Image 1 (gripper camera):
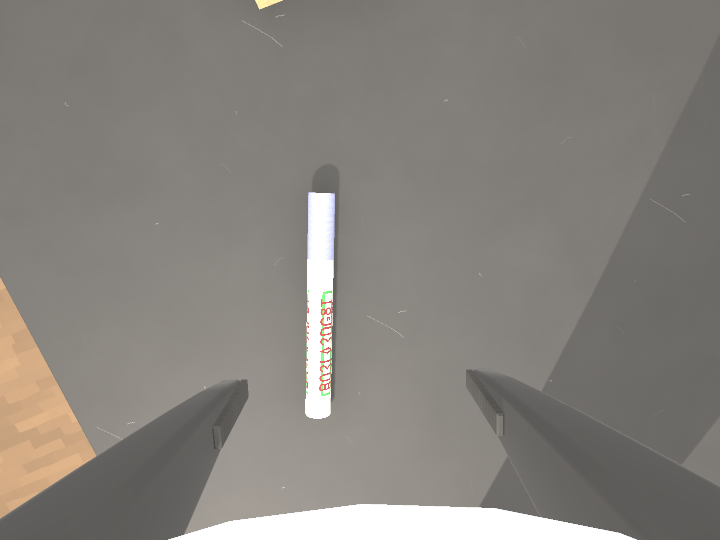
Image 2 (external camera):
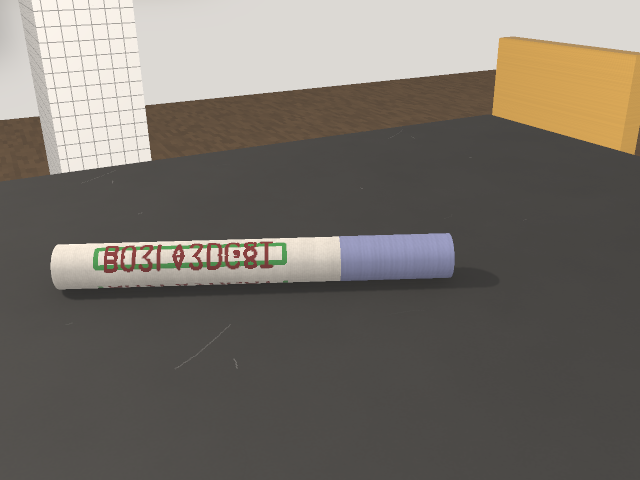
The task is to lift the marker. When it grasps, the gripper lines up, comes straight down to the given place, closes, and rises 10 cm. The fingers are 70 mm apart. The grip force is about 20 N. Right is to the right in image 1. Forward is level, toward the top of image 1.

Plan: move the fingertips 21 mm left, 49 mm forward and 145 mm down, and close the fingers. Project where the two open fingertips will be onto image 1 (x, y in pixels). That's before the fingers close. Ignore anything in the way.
(262, 218) and (377, 214)

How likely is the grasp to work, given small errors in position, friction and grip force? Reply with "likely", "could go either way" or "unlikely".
likely

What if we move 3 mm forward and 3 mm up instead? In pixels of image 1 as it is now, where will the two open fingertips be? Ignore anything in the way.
(247, 382) and (469, 372)

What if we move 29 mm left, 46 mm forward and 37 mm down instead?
(189, 236) and (371, 229)
